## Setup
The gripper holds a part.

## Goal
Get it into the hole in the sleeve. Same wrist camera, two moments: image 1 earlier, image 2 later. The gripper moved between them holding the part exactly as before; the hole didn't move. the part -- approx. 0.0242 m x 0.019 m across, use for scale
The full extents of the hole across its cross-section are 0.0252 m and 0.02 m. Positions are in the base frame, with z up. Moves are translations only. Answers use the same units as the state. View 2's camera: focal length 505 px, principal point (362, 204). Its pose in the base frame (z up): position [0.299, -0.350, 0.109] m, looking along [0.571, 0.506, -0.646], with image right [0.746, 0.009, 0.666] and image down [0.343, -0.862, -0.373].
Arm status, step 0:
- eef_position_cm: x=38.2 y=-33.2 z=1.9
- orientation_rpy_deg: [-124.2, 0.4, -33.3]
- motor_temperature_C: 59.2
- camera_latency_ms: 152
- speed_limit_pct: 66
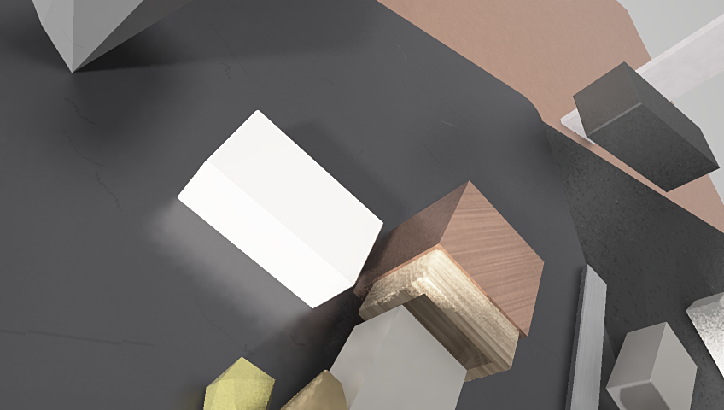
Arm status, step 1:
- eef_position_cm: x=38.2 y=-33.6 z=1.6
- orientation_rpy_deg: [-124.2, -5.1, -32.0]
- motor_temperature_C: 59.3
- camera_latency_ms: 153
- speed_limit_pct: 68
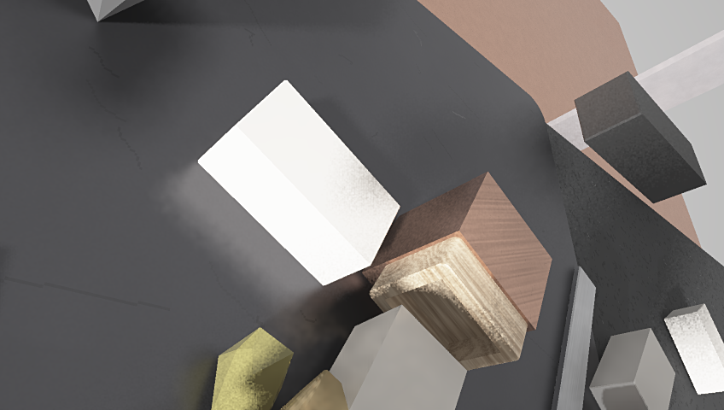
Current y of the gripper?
-33.6

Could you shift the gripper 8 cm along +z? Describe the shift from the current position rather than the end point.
x=0.0 y=0.0 z=8.0

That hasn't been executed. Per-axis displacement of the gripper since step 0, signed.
x=0.0 y=-0.4 z=-0.3
